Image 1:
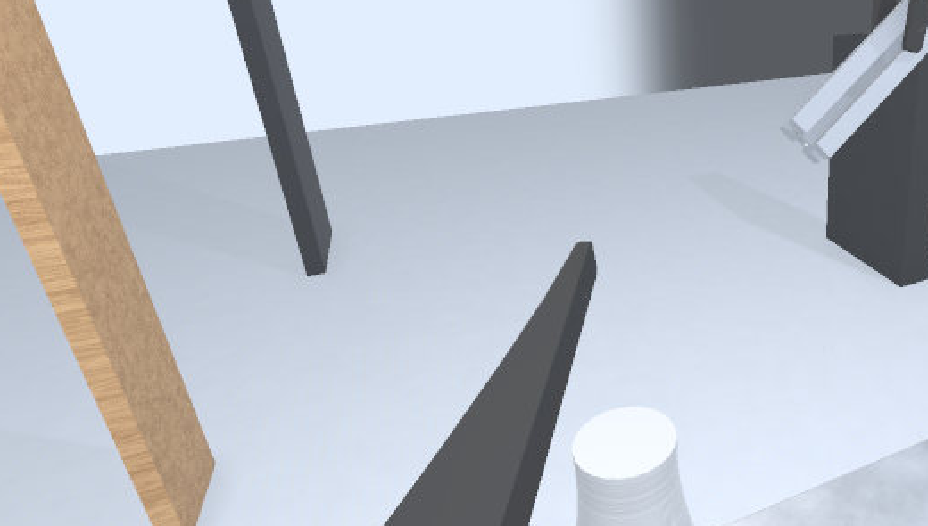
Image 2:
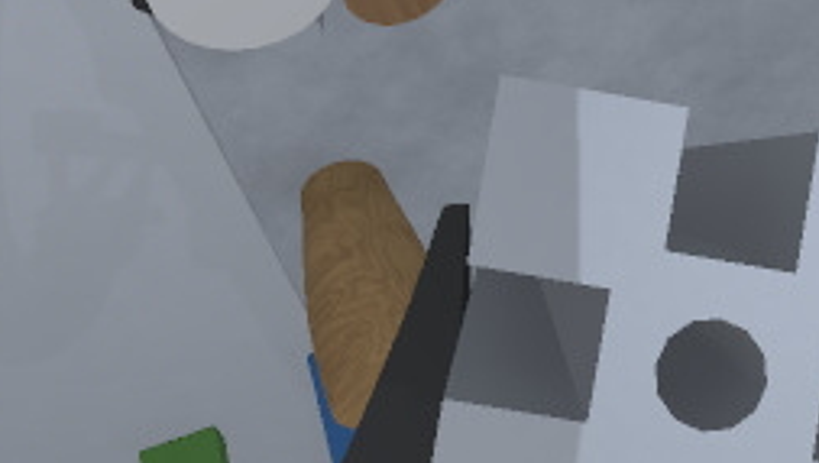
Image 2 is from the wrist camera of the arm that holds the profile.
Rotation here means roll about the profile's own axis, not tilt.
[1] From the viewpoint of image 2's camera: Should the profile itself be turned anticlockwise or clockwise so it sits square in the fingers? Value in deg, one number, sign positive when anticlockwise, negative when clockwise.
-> 11
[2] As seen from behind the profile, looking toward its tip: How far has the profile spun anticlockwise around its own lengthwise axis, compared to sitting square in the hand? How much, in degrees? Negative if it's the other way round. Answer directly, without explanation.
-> -11
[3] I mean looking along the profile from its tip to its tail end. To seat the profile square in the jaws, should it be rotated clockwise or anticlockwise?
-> Clockwise
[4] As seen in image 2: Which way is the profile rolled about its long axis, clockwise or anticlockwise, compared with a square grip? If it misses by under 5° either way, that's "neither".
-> Clockwise
